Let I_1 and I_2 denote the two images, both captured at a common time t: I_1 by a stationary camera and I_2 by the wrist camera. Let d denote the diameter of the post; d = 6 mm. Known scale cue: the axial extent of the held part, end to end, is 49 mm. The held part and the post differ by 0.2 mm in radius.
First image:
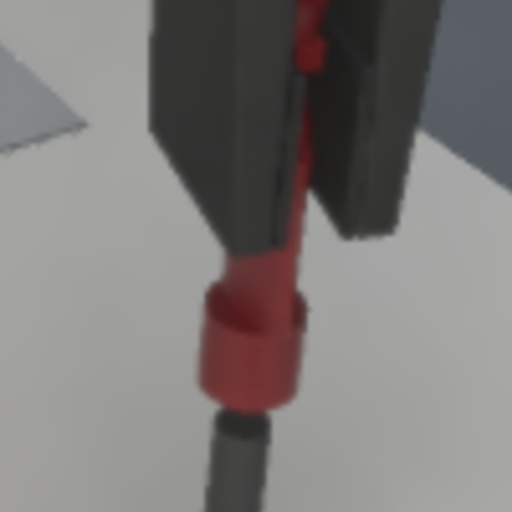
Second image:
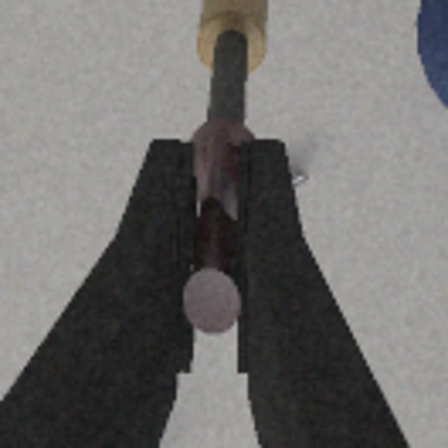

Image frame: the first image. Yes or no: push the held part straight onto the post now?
Yes. It's lined up and straight, so guide it straight on.
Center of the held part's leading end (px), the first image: [247, 382]
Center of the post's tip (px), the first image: [243, 421]
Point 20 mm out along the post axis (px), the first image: [260, 263]
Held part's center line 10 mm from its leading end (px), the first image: [256, 303]
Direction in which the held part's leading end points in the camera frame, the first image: [-0.03, 0.85, 0.53]
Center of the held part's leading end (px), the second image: [223, 150]
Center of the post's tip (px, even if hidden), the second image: [224, 138]
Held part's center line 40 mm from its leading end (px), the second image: [214, 270]
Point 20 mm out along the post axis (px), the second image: [220, 190]
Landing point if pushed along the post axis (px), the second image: [224, 138]
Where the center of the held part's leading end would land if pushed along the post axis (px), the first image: [243, 421]
